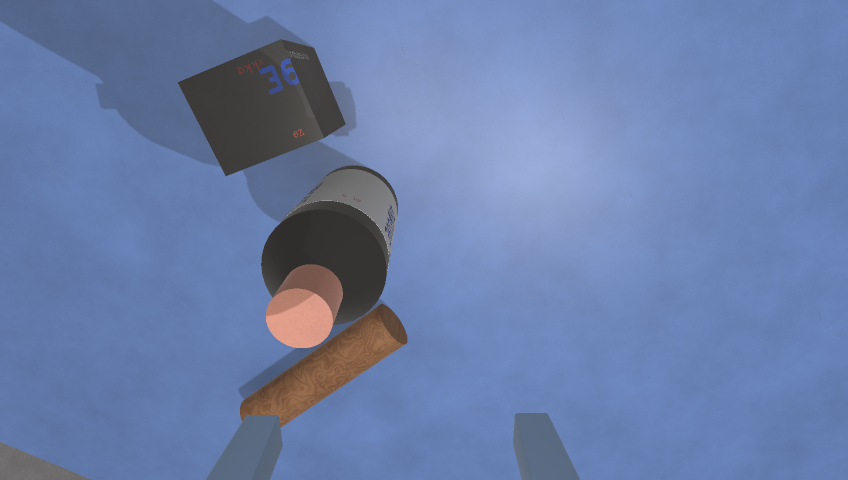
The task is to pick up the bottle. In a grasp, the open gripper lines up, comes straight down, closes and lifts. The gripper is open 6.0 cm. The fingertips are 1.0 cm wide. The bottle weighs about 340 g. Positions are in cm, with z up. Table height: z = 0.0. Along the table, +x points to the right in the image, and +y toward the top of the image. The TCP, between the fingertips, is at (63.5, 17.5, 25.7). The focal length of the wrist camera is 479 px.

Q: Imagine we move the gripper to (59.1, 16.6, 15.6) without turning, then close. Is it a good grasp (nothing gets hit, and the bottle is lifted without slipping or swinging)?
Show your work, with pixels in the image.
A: Open fingertips: (248, 294) and (377, 294)
Their height above the table: 15.6 cm
Way in: clear.
The fingers overlap it by 2.3 cm from their tips.
Width at the pads: 2.7 cm
Once gripped, the pads press on it head-on.
Weight: about 340 g
Center of mass: (340, 238), 0.1 cm horizontally from the middle of where it's gripped
The pads can hold that.
Answer: Yes.

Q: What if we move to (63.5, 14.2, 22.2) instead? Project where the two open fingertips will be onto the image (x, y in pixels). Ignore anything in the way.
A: (317, 439) and (489, 438)

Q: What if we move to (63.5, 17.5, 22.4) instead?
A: (309, 360) and (495, 358)

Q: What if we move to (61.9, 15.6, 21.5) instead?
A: (273, 390) and (443, 388)
